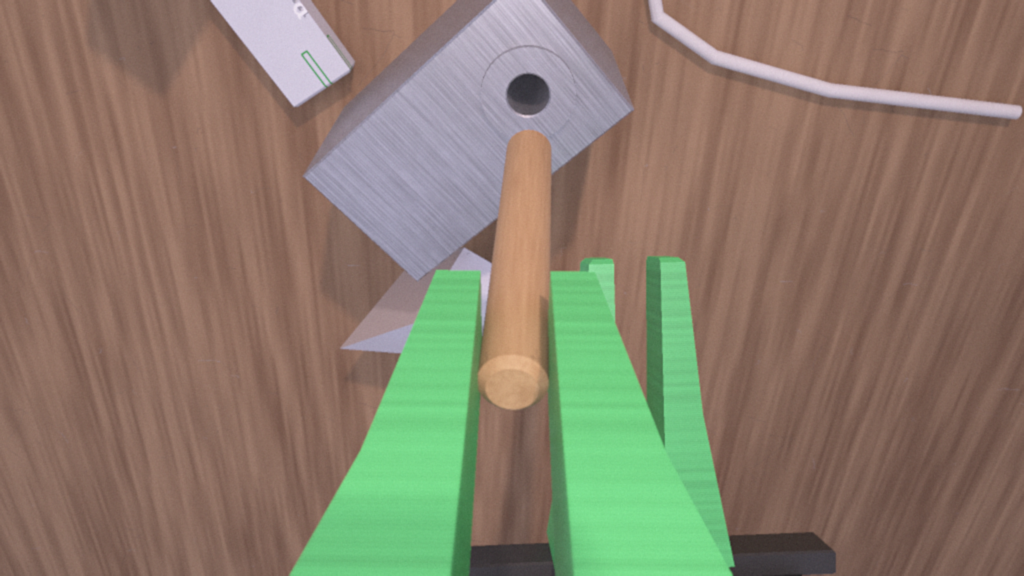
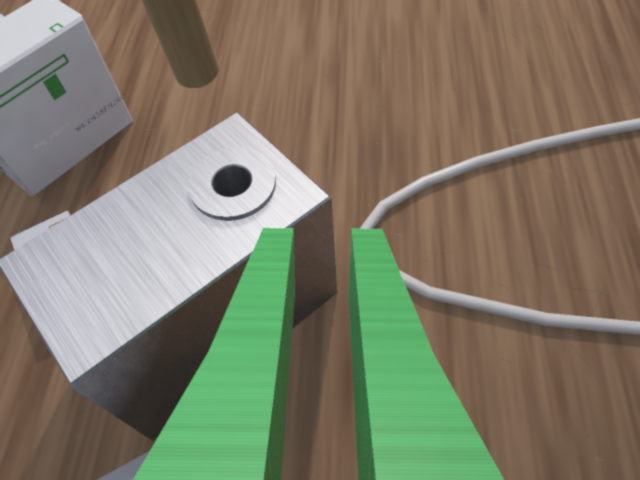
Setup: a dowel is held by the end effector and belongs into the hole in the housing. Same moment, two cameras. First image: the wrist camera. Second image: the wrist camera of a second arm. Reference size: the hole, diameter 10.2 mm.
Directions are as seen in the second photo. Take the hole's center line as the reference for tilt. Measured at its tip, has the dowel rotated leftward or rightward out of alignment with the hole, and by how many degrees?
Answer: Rightward, 3°
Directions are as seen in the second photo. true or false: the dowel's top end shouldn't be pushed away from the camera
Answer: false
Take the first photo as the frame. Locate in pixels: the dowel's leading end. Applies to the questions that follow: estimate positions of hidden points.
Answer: (529, 148)
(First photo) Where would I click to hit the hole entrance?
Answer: (528, 95)
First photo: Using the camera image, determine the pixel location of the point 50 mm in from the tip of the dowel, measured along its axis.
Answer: (519, 286)
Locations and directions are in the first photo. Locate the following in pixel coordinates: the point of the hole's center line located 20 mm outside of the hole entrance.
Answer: (529, 124)
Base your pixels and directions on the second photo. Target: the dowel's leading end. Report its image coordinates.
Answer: (198, 76)
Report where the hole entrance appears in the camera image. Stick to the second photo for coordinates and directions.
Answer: (231, 180)
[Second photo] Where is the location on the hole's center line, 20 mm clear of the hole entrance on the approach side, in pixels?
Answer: (214, 126)
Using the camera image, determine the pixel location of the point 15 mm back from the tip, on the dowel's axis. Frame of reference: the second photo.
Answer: (174, 14)
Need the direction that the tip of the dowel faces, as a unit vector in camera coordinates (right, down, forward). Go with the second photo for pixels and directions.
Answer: [0.09, 0.49, 0.87]
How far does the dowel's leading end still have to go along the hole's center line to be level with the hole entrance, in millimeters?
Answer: 34 mm
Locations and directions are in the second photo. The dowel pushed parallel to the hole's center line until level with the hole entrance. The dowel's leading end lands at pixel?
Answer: (231, 180)
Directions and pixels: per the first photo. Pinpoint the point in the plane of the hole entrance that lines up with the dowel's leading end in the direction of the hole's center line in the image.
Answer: (527, 95)
